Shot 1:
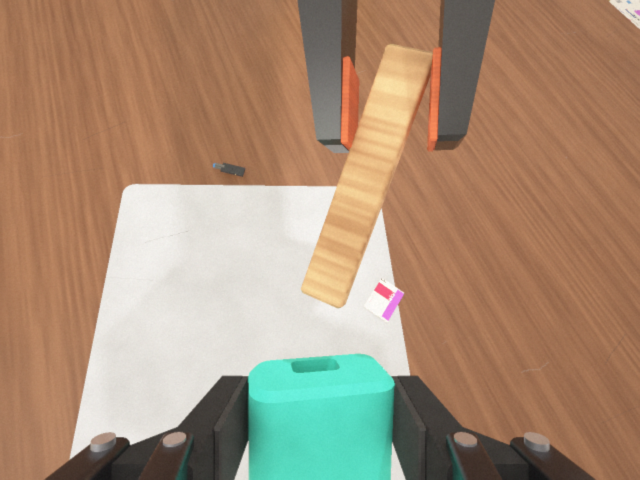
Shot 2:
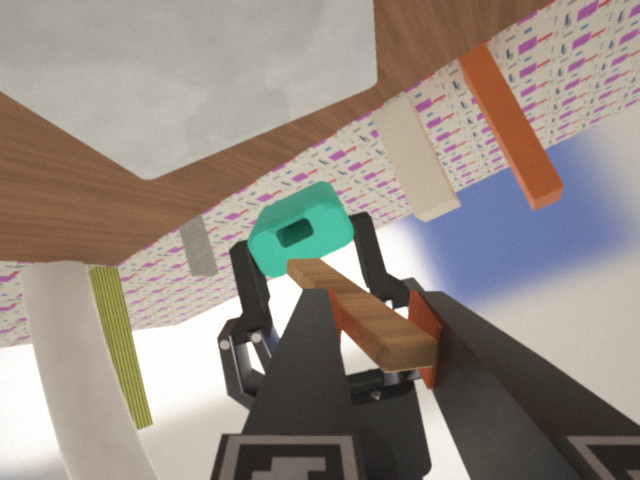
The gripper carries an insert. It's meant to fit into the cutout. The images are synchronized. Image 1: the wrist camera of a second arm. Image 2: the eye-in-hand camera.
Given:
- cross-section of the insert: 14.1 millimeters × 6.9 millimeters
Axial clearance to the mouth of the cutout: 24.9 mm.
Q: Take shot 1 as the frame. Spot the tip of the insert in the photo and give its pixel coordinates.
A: (322, 299)

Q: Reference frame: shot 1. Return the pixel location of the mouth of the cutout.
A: (315, 365)

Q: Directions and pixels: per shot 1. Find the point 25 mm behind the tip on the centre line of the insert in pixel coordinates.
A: (349, 223)

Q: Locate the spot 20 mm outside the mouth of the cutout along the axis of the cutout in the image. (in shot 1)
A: (316, 307)

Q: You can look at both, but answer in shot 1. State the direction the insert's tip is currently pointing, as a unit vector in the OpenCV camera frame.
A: [-0.33, 0.94, 0.11]

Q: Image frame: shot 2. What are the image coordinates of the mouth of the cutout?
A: (294, 233)

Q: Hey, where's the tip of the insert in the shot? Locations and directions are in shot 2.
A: (303, 266)

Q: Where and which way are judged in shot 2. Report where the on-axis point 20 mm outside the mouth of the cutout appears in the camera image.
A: (294, 245)

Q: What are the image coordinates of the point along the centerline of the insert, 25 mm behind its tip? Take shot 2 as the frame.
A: (327, 286)

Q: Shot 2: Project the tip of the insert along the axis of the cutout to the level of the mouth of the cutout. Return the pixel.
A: (303, 248)

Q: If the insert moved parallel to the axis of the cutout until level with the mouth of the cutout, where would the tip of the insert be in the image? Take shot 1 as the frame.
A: (320, 376)

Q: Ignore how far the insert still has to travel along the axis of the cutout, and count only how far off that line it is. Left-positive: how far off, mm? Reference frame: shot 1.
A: -1.9 mm

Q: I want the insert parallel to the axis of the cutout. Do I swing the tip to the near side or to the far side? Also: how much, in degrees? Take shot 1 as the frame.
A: 2° to the near side

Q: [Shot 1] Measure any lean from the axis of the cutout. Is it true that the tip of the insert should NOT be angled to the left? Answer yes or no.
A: yes

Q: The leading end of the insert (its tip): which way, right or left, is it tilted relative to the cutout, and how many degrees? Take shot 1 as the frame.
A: Left, 18°

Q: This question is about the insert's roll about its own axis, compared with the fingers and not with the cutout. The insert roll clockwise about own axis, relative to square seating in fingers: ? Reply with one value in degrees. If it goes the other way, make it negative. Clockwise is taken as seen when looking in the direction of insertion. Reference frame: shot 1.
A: +2

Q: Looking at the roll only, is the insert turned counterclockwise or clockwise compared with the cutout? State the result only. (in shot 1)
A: clockwise

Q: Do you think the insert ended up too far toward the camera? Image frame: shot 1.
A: Yes

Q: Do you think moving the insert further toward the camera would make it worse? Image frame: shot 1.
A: Yes

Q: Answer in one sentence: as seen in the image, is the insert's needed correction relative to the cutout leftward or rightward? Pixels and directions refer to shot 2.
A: Its needed correction is leftward.

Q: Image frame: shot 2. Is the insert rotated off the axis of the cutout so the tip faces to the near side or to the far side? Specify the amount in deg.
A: 3° to the far side

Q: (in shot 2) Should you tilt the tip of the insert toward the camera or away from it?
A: toward
